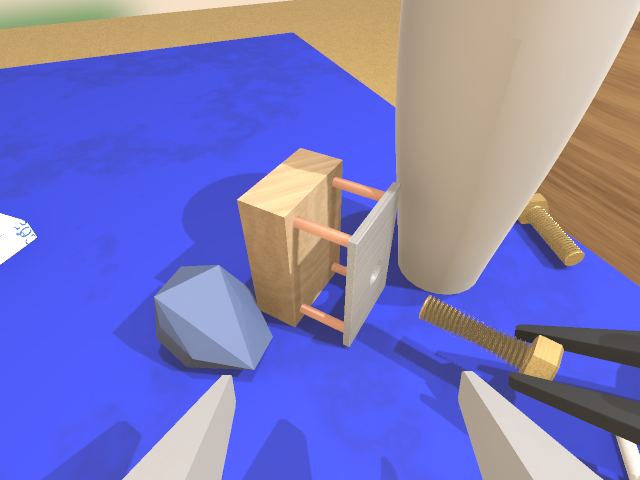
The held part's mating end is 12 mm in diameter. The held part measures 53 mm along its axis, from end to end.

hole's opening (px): (375, 272)
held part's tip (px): (424, 306)
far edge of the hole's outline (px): (378, 273)
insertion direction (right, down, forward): [-0.87, -0.33, 0.38]
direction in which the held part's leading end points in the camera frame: [-0.81, -0.39, 0.44]
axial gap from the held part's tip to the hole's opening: 26.7 mm
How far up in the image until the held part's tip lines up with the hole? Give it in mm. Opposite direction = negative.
6.0
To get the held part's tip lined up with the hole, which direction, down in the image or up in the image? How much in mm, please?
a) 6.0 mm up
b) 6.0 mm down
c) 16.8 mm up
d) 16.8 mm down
a
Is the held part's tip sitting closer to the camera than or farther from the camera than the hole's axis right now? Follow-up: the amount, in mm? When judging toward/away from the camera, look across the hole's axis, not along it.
closer, 4.5 mm
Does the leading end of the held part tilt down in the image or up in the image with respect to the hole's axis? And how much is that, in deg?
up, 4°
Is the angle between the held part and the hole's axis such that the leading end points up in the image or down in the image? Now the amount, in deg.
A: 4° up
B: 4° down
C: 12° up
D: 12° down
A
